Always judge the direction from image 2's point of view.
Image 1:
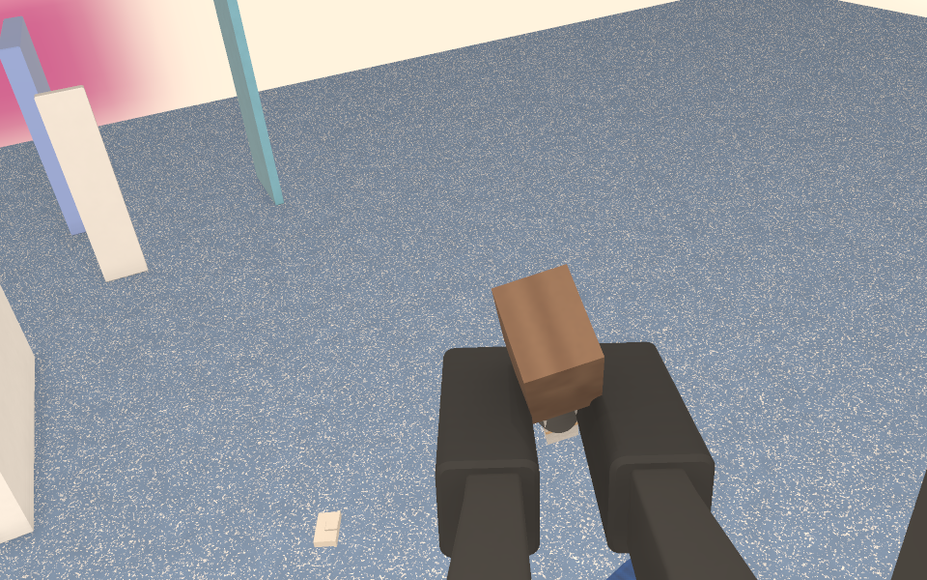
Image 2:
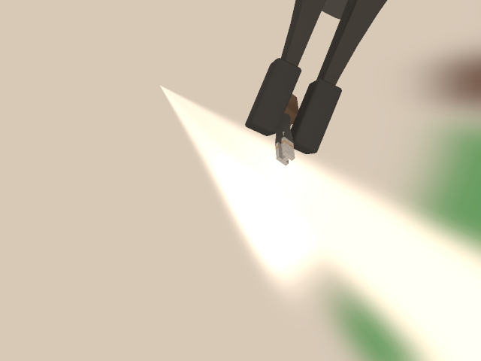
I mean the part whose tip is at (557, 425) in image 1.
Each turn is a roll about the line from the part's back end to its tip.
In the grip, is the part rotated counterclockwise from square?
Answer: no

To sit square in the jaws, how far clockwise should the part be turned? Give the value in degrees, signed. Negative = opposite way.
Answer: -15
